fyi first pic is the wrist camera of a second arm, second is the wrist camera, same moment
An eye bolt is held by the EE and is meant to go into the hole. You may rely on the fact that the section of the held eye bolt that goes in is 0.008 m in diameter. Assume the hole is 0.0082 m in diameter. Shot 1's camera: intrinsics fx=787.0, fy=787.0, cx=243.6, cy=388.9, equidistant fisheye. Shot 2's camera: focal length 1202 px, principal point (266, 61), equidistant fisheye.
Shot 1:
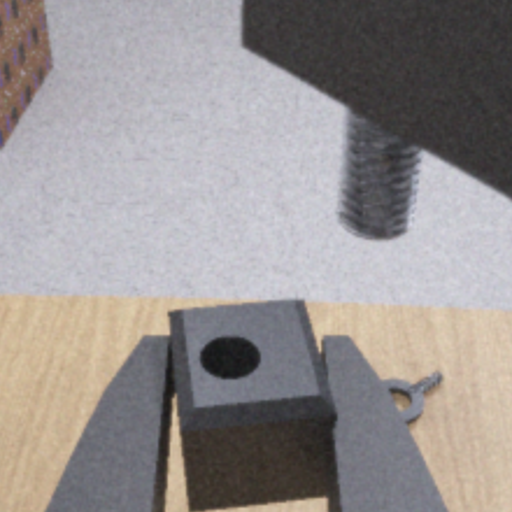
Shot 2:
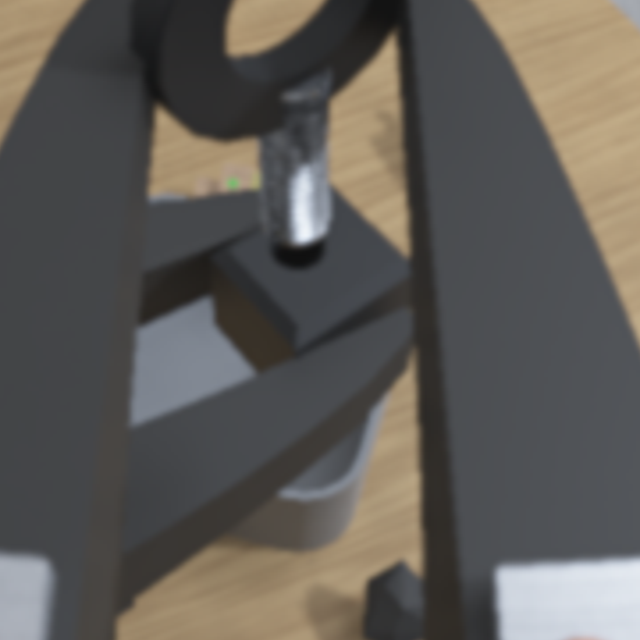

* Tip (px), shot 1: (374, 218)
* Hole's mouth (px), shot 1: (230, 357)
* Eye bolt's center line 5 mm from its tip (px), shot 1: (379, 177)
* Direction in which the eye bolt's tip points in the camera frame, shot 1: [0.02, 0.64, 0.76]
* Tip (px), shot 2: (295, 219)
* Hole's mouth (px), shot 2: (297, 247)
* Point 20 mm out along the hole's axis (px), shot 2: (301, 158)
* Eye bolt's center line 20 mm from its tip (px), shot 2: (292, 102)
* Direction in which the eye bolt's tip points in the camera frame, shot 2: [0.03, 0.70, 0.71]
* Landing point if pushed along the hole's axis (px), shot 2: (289, 351)
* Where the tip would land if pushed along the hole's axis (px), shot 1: (346, 413)
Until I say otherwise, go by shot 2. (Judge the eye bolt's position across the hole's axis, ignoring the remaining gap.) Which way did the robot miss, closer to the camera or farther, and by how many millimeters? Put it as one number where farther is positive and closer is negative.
-18 mm
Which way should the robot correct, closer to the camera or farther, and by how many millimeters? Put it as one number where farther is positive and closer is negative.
+18 mm
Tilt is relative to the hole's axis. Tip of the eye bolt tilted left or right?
Right
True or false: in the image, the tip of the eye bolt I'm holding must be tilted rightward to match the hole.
False
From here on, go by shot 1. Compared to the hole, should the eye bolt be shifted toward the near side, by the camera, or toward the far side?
Toward the far side, 9 mm.
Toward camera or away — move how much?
9 mm away from the camera.
